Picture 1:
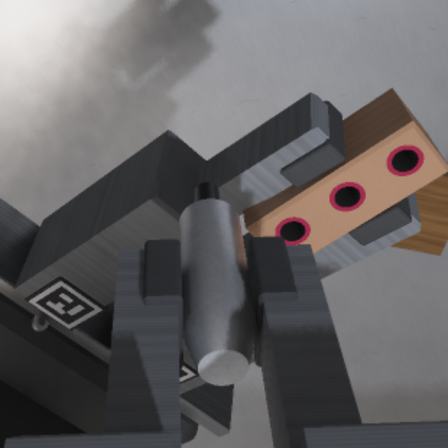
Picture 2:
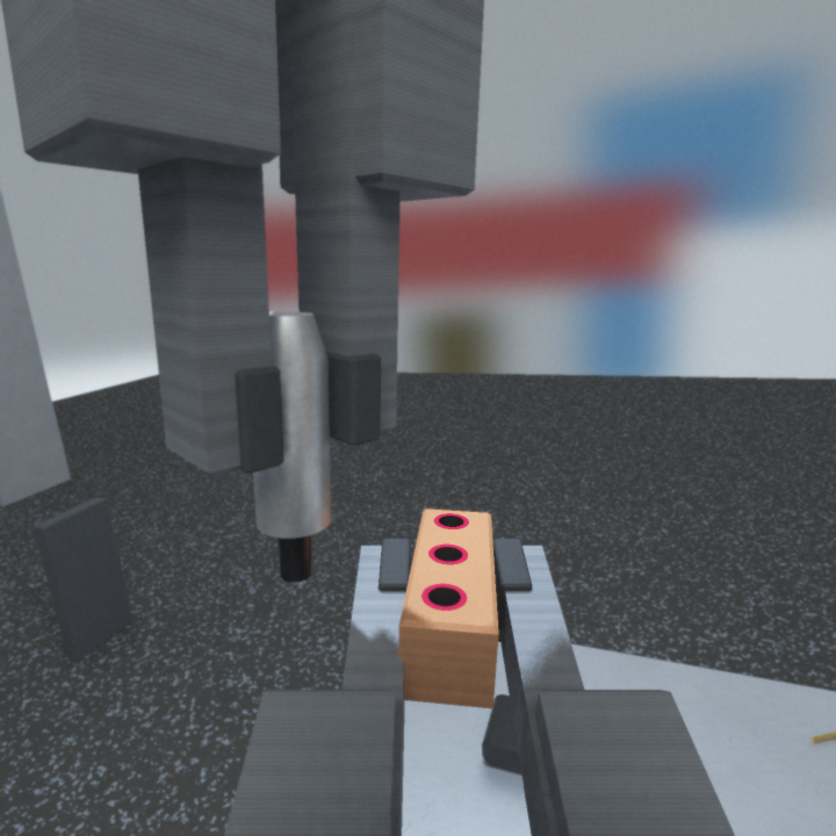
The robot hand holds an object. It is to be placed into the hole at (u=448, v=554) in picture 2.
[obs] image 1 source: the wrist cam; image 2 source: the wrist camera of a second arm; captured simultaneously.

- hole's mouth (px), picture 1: [347, 196]
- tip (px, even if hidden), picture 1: [206, 190]
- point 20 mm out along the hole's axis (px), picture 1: [371, 257]
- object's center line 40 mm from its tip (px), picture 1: [220, 339]
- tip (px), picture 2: [296, 577]
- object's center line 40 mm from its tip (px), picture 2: [287, 350]
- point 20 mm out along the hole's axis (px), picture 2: [452, 465]
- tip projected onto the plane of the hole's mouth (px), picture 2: [297, 604]
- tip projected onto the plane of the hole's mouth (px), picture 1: [205, 175]
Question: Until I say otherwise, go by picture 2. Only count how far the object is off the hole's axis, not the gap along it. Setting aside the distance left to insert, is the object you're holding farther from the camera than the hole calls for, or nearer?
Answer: Nearer
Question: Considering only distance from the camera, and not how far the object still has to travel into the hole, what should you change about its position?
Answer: Move it farther from the camera
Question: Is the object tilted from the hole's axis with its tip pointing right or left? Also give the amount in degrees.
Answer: 0 deg
